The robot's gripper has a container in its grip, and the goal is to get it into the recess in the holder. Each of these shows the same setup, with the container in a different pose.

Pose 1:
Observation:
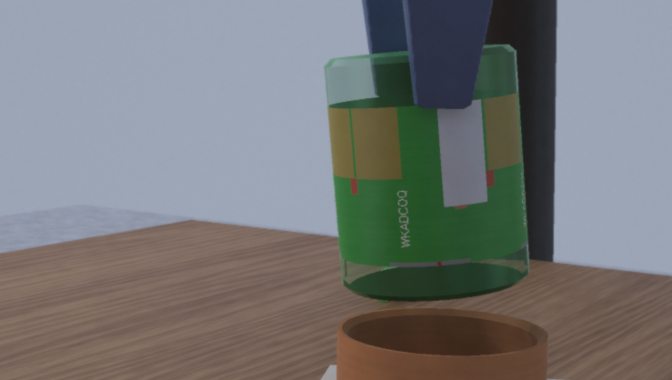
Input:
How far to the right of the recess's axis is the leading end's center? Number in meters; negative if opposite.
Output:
-0.0026
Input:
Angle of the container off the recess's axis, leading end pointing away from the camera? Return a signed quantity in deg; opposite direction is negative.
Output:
+1.5
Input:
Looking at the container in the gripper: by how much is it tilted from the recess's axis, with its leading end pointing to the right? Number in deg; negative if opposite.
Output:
+5.7
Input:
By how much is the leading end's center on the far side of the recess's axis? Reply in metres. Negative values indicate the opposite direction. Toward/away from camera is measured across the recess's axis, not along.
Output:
-0.0007

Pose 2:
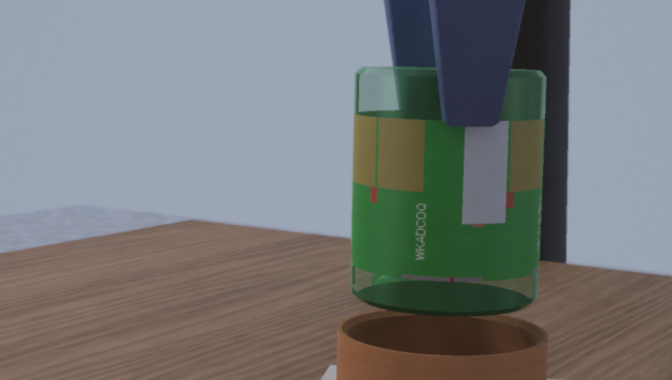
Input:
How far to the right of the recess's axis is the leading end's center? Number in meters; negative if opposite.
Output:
0.0000
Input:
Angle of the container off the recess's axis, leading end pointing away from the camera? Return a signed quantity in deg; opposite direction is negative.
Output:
0.0
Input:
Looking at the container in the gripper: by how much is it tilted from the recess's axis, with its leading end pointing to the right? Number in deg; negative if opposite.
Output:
0.0
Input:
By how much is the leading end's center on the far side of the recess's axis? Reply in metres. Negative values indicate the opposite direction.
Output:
0.0000

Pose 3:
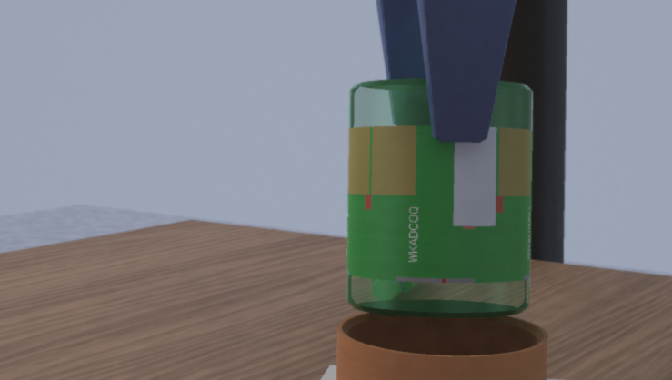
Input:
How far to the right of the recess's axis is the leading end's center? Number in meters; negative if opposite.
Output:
-0.0018
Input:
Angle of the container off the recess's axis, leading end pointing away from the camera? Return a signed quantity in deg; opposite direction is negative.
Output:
-6.1
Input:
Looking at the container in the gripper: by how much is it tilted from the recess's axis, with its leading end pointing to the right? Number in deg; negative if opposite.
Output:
+0.9
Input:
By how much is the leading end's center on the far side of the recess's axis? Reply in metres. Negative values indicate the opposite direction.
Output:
+0.0084

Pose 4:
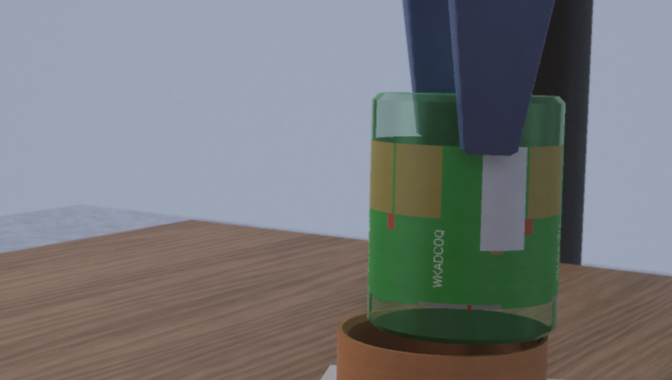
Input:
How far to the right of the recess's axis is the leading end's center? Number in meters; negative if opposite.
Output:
+0.0061
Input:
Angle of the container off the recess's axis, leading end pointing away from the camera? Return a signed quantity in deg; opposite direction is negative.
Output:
-1.3
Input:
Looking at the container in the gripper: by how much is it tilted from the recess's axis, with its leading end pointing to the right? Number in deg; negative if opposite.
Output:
+0.1
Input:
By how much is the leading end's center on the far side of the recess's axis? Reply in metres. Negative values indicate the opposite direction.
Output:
-0.0045

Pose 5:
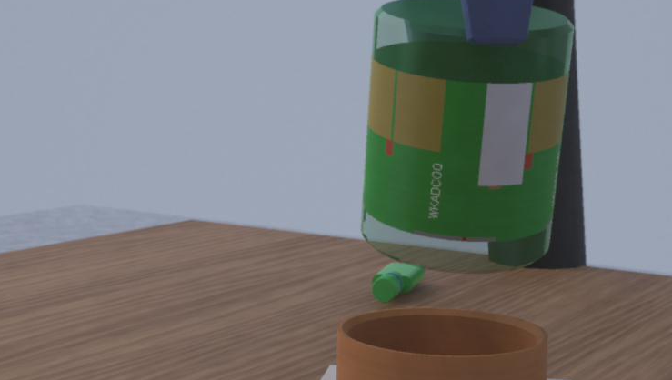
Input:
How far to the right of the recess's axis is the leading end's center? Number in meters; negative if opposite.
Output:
+0.0029
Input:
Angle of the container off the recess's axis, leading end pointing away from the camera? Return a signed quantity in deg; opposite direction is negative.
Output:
+11.3
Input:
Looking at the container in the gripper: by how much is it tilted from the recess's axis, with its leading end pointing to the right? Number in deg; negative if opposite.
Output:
-3.0

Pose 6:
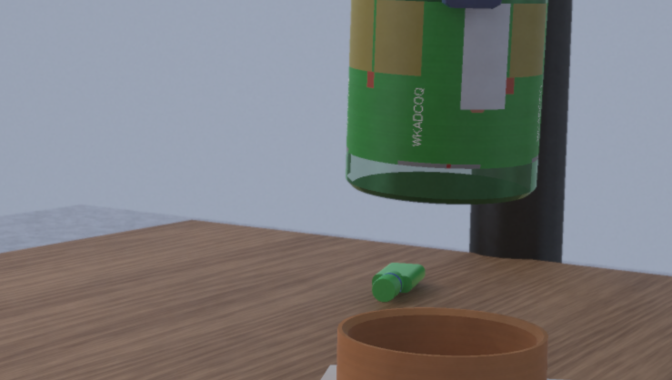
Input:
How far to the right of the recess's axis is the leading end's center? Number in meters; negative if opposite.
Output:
-0.0021
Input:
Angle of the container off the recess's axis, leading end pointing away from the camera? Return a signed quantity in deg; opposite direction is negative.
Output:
+3.9
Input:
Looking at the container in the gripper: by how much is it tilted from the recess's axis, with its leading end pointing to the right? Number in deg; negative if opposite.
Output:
-1.0
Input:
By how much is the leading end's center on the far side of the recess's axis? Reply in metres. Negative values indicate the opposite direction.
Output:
-0.0031
